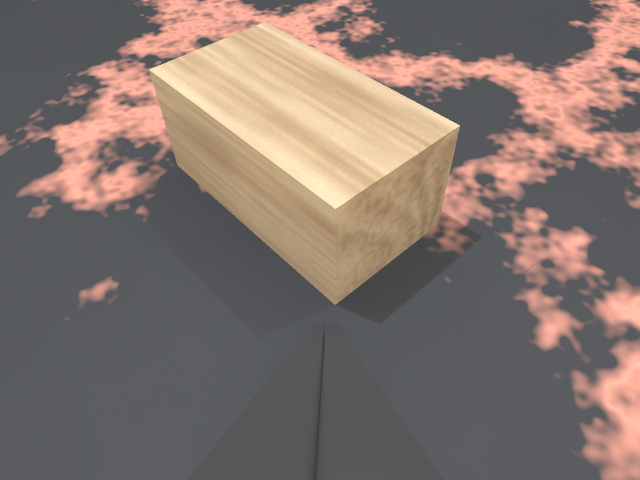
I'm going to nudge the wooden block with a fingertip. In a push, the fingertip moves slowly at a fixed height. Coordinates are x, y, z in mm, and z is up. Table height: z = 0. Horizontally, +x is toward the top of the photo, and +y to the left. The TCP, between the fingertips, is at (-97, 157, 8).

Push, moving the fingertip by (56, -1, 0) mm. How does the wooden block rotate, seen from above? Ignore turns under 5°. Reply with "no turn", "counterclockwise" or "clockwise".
counterclockwise

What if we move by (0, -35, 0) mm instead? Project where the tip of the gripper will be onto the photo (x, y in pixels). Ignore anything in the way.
(450, 332)

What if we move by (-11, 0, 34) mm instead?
(323, 293)

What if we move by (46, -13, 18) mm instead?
(365, 173)

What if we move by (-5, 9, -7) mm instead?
(294, 360)

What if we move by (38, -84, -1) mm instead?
(579, 231)

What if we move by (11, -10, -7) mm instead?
(357, 314)
